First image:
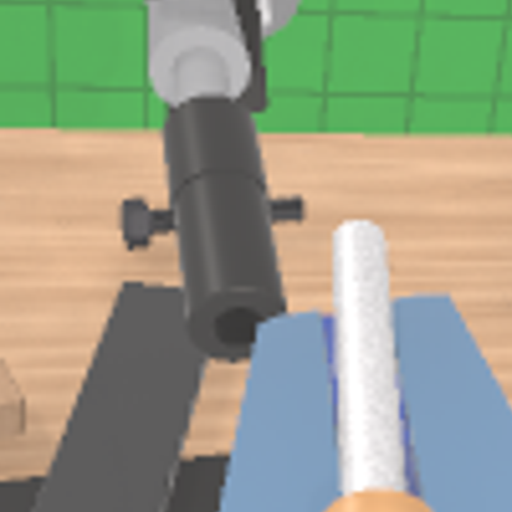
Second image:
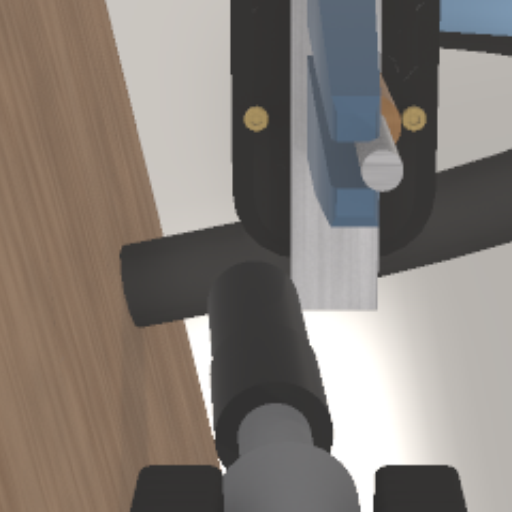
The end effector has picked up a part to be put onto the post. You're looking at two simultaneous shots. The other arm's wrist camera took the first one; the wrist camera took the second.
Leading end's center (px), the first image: [238, 327]
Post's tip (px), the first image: [358, 242]
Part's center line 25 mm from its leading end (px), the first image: [217, 189]
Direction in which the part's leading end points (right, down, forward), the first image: [0.21, 0.65, -0.73]
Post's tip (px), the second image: [382, 170]
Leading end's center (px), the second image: [253, 303]
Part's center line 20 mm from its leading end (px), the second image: [263, 369]
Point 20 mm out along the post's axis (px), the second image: [391, 201]
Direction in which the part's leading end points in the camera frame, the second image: [-0.08, -0.33, 0.94]
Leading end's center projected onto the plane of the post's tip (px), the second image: [255, 284]
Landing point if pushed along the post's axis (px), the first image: [236, 382]

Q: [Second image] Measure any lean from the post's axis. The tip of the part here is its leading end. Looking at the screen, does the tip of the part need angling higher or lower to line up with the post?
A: Lower

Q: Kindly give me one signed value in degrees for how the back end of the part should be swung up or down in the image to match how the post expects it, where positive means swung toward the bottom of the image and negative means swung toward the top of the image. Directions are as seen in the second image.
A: -6.6°

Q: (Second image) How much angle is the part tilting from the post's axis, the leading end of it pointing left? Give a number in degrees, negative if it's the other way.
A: 4.8

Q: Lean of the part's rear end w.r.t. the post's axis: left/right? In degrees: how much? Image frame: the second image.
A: 4.8° right

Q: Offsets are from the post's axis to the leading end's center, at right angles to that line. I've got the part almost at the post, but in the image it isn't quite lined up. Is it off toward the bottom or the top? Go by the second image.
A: bottom

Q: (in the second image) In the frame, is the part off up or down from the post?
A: down
